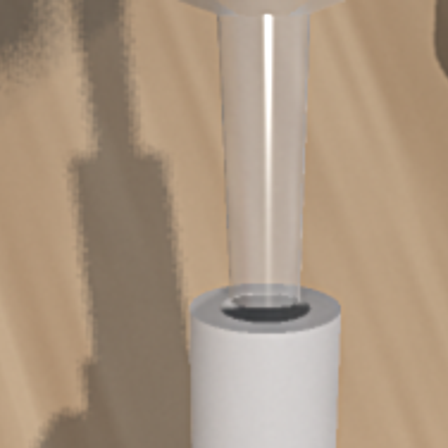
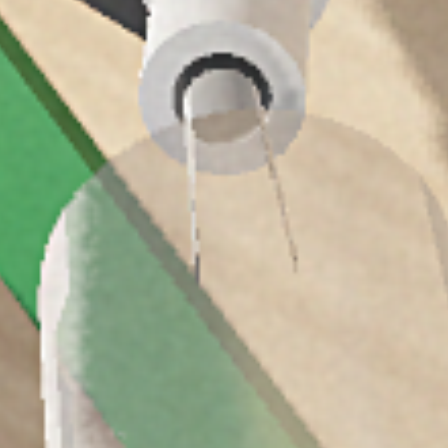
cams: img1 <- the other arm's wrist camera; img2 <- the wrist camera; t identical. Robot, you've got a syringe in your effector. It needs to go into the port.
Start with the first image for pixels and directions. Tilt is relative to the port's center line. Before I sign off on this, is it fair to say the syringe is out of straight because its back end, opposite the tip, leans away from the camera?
Yes

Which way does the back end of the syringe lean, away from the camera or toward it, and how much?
Away from the camera, 7.8 degrees.
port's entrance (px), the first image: [265, 307]
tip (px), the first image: [264, 300]
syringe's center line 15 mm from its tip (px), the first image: [263, 60]
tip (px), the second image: [221, 103]
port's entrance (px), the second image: [222, 99]
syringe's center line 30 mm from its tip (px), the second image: [264, 395]
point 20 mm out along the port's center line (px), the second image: [204, 268]
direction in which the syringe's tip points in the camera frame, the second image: [-0.09, -0.70, 0.71]
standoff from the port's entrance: 0.5 mm
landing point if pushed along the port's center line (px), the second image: [222, 99]
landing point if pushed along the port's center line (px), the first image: [264, 307]
